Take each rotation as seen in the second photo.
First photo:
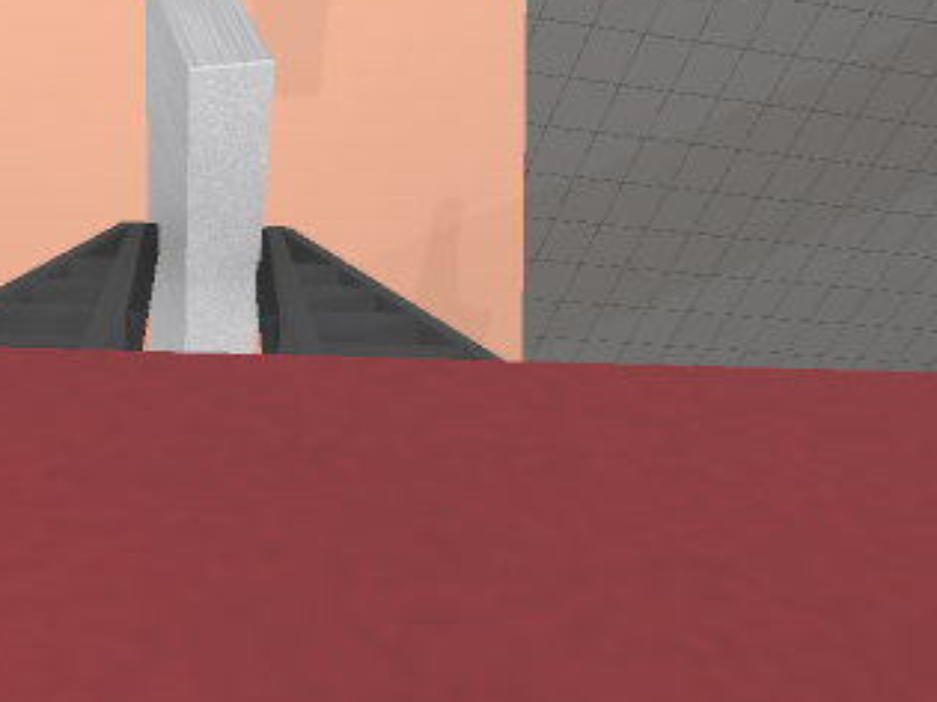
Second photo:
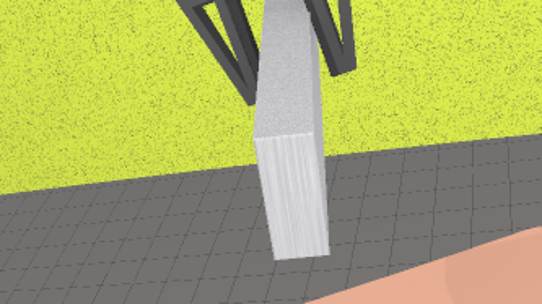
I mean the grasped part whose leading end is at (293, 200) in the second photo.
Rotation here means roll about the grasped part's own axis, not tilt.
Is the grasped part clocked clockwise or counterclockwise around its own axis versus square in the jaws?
Clockwise

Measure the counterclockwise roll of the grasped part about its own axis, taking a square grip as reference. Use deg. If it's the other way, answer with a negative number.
-15
